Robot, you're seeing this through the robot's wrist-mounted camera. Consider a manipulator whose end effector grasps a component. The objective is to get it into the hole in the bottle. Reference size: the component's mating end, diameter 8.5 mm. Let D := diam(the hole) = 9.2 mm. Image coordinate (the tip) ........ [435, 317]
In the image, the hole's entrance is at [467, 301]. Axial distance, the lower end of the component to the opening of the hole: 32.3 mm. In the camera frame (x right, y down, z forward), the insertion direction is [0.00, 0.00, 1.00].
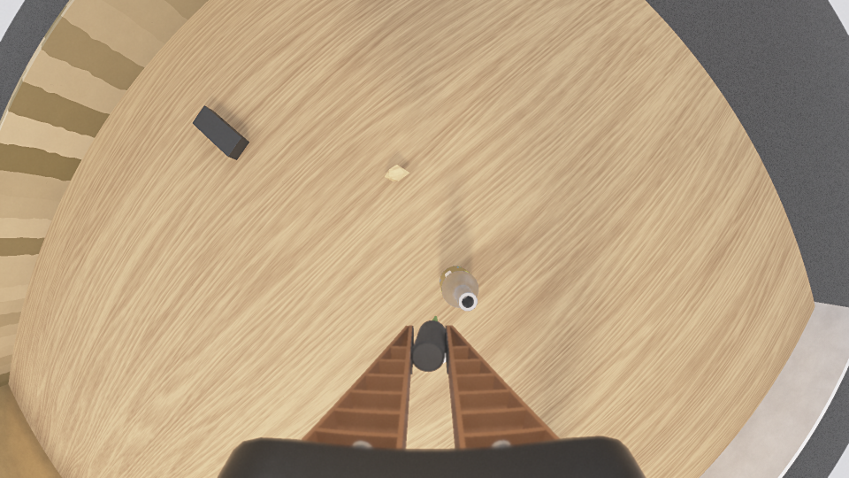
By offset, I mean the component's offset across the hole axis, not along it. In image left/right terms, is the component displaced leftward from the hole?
Yes

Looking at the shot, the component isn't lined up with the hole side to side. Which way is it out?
Left

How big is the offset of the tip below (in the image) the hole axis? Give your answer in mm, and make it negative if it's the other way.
3

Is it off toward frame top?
No

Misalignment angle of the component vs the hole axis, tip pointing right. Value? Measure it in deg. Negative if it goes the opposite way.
4.0

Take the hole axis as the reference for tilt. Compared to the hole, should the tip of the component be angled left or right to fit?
Left.

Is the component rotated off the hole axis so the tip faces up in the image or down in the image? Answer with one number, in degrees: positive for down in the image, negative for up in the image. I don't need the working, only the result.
0.1

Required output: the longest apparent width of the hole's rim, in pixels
13

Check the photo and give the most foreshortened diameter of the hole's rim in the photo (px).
12

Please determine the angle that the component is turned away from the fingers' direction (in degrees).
13.9

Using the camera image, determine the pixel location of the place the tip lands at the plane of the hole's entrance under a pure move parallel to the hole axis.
[434, 306]

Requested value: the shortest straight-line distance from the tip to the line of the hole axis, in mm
25
